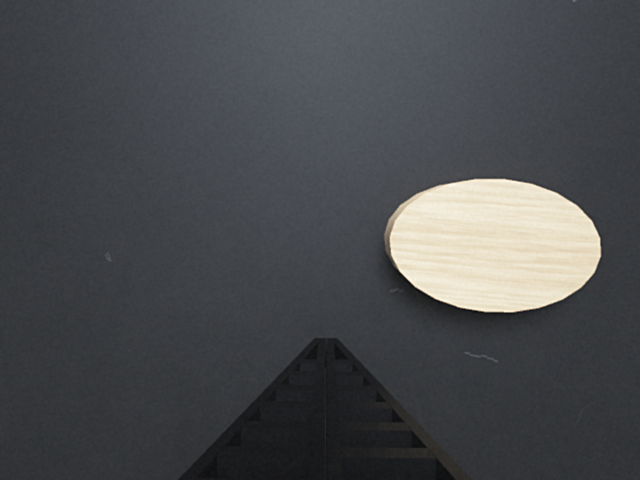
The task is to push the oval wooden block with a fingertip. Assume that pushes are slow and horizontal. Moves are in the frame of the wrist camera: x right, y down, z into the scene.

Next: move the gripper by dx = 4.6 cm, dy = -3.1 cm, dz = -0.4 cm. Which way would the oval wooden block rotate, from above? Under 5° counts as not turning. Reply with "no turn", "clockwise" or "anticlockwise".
no turn
